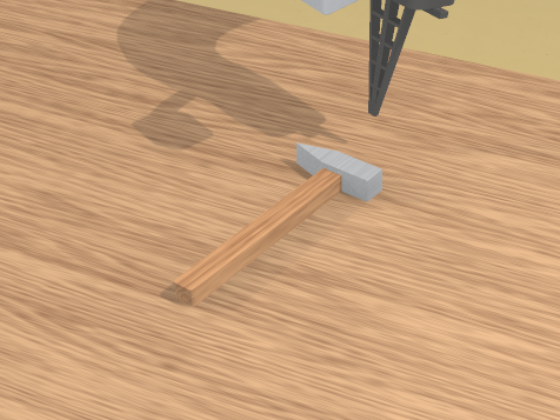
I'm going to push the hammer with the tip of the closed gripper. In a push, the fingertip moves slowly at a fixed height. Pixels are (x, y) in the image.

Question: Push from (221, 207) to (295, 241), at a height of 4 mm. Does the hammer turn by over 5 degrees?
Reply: Yes
